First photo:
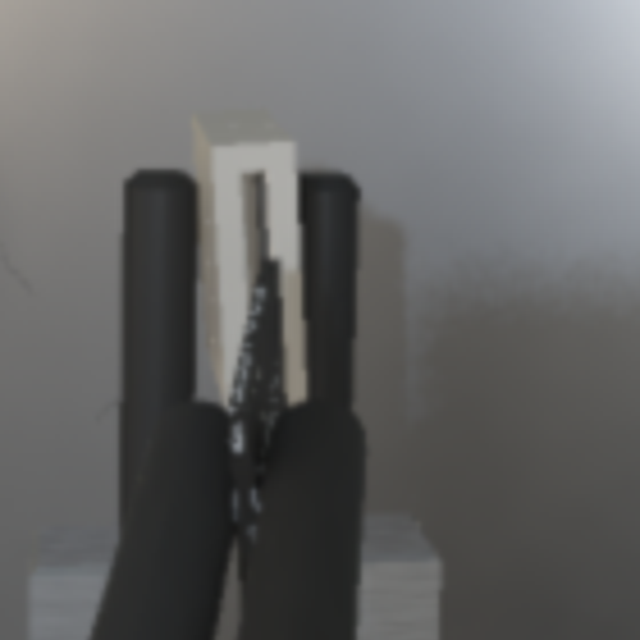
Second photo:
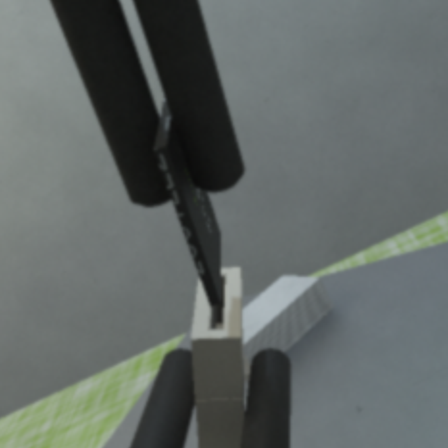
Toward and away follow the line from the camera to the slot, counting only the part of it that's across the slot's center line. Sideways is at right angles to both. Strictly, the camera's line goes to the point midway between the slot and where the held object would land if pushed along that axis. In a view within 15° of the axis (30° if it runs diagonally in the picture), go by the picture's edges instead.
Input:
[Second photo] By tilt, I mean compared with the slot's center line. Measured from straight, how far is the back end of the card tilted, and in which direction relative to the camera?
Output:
10°, toward the camera
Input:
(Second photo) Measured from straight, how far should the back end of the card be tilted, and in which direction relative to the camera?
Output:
10°, away from the camera
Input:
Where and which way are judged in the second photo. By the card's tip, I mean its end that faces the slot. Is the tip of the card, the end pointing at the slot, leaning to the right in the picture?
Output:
Yes
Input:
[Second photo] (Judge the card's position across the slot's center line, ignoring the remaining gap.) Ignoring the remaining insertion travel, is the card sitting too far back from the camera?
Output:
No.
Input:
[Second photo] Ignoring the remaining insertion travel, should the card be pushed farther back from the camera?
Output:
Yes.
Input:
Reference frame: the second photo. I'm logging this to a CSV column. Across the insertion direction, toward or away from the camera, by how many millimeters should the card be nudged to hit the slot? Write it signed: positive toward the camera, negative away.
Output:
-6.4
